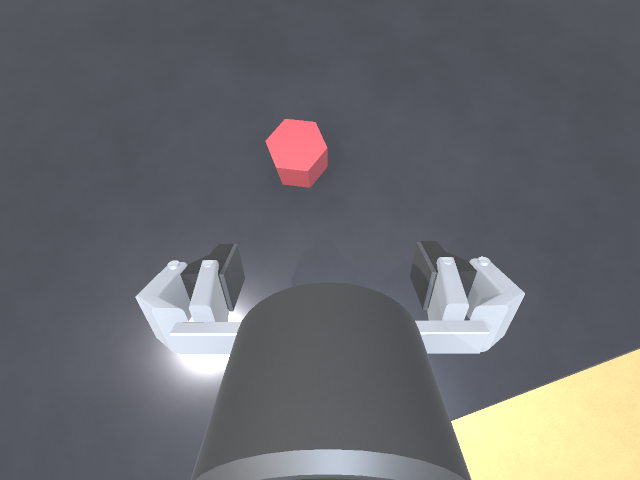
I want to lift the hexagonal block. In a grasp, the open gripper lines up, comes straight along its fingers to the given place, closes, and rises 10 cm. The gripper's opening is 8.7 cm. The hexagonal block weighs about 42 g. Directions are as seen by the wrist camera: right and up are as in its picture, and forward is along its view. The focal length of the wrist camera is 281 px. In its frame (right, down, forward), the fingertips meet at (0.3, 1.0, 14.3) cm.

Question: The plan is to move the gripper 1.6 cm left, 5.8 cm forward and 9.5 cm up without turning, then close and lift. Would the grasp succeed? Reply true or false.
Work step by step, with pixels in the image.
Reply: Open fingertips: (241, 123) and (362, 120)
Their height above the table: 4.7 cm
Way in: clear.
Between the pads: nothing. They close 1.1 cm short of it.
Answer: false

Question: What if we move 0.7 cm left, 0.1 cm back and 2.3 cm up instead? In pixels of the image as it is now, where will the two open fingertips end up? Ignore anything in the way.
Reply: (227, 217) and (399, 214)

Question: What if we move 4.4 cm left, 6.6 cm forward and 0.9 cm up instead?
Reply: (207, 243) and (323, 241)
